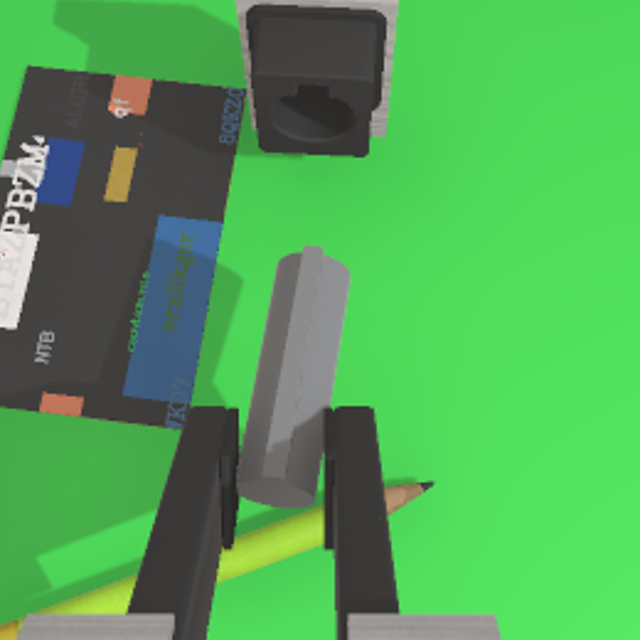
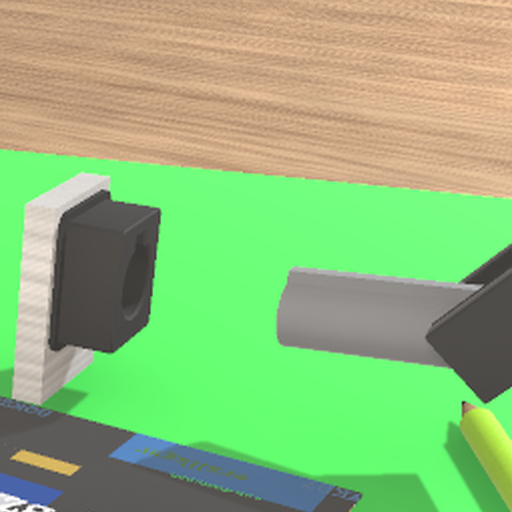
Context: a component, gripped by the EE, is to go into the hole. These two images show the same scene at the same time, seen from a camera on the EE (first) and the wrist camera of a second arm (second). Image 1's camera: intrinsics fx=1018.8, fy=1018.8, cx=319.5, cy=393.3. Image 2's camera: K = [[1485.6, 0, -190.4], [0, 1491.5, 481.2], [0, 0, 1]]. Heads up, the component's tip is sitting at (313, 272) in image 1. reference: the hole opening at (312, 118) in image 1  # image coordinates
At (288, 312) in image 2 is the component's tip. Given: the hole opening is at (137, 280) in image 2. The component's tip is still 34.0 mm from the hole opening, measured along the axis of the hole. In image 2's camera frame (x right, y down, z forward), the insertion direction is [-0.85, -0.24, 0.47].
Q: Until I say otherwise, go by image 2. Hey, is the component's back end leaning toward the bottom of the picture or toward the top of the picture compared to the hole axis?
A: Up
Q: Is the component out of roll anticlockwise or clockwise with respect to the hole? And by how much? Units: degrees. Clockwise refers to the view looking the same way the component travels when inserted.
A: 1° clockwise
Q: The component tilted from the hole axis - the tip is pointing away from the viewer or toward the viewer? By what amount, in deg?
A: 6° away
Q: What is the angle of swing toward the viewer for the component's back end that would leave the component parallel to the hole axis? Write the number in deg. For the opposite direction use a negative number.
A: -6
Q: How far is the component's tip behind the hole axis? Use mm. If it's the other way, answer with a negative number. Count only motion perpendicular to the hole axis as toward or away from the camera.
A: 2.9
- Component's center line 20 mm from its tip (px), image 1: (297, 362)
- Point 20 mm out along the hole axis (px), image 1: (305, 204)
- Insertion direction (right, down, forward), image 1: [0.07, -0.95, 0.31]
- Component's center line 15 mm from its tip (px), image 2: (357, 320)
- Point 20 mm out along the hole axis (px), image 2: (223, 296)
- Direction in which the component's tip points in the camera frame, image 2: [-0.80, -0.18, 0.58]
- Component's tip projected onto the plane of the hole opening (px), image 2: (140, 284)
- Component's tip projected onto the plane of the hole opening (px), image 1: (324, 123)
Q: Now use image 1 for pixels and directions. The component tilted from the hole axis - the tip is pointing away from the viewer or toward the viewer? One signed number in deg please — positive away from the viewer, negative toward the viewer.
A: 5
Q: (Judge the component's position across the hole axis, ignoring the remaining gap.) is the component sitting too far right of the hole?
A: yes
